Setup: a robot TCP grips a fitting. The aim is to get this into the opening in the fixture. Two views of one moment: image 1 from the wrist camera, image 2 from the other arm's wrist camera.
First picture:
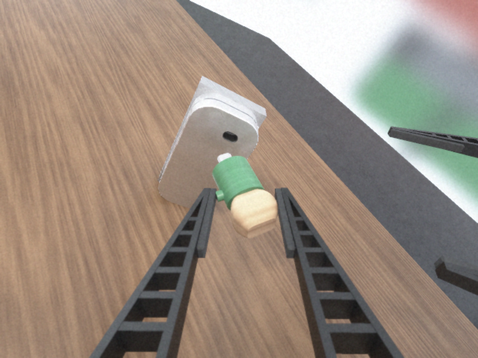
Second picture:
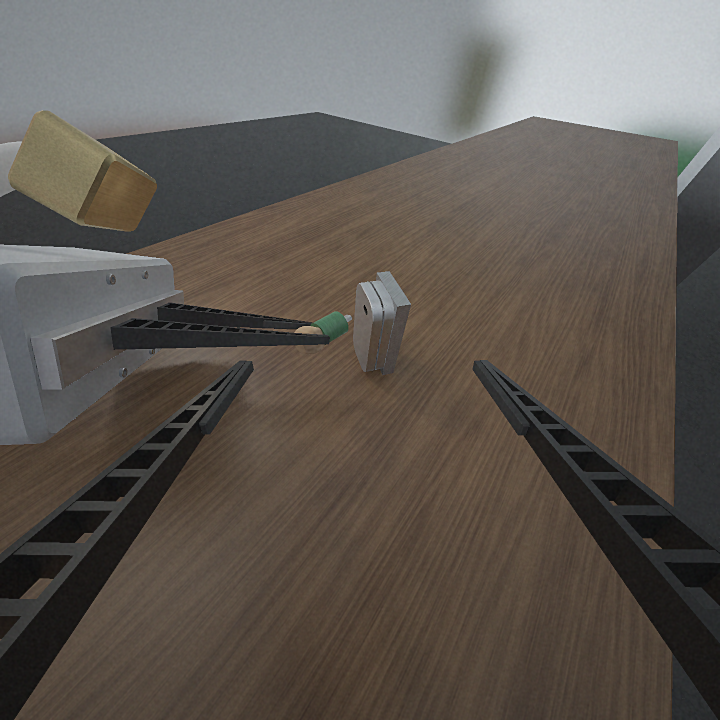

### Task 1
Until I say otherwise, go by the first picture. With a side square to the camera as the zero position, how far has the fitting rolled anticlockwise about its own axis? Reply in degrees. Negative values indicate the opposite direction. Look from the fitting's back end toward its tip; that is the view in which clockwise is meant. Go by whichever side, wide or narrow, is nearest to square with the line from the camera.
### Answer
-17

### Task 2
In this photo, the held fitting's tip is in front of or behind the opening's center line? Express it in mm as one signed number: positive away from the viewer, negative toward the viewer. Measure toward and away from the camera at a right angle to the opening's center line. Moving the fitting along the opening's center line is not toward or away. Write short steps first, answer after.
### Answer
The first picture: tip at x=223, y=156, opening at x=230, y=137
The second picture: tip at x=349, y=317, opening at x=365, y=309
Let g be the gap along the axis, d the offset away from the first picture's camera, and s the offset to the right in the first picture
s ≈ -2.6 mm
In the first picture it looks 9.1 mm out along the axis: 0.52 g + 0.86 d + 0.02 s = 9.1
In the second picture it looks 11.6 mm out along the axis: 0.96 g + 0.09 d - 0.27 s = 11.6
Solving: g = 11.0 mm, d = 4.0 mm
Answer: 4.0

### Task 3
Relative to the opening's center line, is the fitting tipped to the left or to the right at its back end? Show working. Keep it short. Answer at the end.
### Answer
Tip at x=223, y=156
30 mm back along its center line: x=250, y=207
If it were straight, that would be at x=220, y=202
The difference has a component of 31.0 px to the right
At about 2.56 px/mm, that's 31.0 / 2.56 = 12.1 mm
Its back end leans asin(12.1 / 30) = 24° that way, so its tip points to the left
Answer: right

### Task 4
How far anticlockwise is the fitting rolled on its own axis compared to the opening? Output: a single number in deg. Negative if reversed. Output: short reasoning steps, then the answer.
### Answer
Across its tip, its midline runs from x=217, y=158 to x=230, y=154
Matched to the opening, that would run from x=217, y=156 to x=229, y=157
So it's rolled about 30° anticlockwise
Answer: 30

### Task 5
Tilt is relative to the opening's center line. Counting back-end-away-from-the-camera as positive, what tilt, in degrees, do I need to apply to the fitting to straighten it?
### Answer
-11 degrees

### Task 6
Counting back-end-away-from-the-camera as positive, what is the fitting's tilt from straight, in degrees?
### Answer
11 degrees
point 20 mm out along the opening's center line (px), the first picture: x=229, y=161
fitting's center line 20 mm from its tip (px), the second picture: x=325, y=330
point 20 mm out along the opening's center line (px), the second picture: x=336, y=314
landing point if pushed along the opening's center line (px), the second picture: x=364, y=314
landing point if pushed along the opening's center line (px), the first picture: x=224, y=143

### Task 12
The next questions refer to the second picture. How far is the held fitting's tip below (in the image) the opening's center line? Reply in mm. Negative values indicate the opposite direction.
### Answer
3.1

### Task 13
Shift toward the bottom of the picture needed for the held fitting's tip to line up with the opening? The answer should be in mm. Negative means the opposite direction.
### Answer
-3.1

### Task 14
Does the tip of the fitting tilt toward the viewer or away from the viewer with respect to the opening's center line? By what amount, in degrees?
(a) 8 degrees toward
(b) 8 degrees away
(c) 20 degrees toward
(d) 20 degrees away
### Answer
d

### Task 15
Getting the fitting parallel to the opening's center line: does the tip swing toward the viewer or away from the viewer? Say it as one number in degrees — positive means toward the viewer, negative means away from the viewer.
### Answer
20
